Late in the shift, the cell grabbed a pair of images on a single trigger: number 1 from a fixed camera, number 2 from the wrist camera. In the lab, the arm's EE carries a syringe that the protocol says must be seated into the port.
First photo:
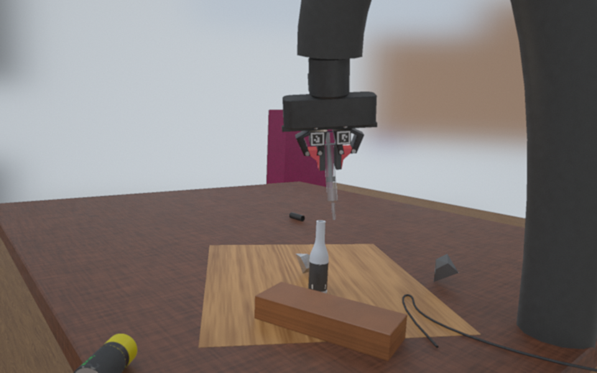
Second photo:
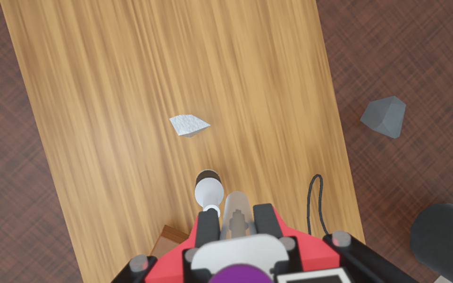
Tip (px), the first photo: [334, 219]
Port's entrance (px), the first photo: [321, 221]
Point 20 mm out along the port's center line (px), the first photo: [321, 204]
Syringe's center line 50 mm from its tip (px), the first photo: [330, 178]
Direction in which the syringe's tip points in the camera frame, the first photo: [0.08, 0.99, 0.06]
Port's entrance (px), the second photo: [211, 213]
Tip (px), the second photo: [236, 193]
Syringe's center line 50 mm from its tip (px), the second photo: [237, 217]
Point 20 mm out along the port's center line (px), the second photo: [212, 226]
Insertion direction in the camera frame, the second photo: [-0.10, -0.05, 0.99]
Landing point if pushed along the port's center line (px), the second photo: [236, 193]
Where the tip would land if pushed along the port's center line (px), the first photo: [334, 219]
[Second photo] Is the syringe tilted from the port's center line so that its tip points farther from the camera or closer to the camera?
Farther
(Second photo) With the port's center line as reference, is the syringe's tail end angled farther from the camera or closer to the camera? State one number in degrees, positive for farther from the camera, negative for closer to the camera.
-6
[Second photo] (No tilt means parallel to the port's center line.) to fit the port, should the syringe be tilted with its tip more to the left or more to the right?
left
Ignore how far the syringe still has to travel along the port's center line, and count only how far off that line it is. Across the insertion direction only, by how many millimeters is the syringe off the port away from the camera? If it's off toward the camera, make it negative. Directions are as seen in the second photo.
-7.4 mm
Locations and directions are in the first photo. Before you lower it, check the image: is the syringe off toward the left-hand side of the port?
No
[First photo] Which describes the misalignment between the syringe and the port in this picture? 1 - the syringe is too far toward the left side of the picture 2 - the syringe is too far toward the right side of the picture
2
